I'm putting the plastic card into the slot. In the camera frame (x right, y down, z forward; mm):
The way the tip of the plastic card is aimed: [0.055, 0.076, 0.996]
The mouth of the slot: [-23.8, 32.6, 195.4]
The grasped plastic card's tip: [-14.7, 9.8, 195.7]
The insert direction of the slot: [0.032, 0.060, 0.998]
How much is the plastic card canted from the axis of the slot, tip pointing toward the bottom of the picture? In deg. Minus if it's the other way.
1

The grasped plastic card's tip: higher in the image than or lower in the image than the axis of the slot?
Higher

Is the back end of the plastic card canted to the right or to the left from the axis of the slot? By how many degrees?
Left, 1°

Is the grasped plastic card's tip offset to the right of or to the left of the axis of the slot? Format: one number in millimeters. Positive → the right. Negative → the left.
9.1
